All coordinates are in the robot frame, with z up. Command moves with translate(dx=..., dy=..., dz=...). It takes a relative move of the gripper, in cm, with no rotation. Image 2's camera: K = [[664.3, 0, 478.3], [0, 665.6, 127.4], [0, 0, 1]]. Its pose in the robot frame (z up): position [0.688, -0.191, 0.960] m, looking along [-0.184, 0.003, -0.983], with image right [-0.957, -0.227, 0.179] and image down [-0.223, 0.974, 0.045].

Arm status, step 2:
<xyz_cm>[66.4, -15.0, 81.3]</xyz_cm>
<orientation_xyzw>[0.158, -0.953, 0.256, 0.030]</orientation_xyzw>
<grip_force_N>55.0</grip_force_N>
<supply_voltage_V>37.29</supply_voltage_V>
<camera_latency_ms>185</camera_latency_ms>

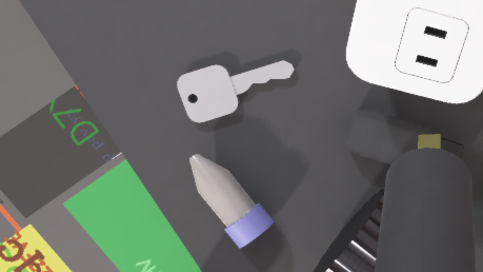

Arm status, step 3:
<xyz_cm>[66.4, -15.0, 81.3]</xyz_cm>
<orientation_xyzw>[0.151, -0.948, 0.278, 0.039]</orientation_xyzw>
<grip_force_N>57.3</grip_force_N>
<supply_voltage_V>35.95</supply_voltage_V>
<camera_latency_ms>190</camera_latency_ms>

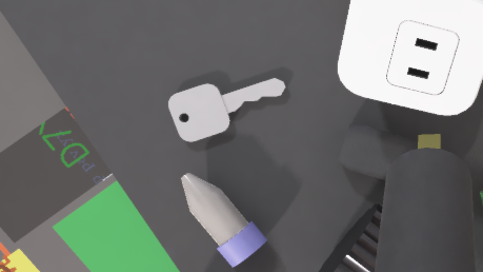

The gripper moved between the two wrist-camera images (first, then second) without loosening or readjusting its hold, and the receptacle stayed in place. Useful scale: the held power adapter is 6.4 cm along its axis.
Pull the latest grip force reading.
57.3 N
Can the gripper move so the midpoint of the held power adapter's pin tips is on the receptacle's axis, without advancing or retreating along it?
translate(dx=0.4, dy=0.5, dz=-0.3)
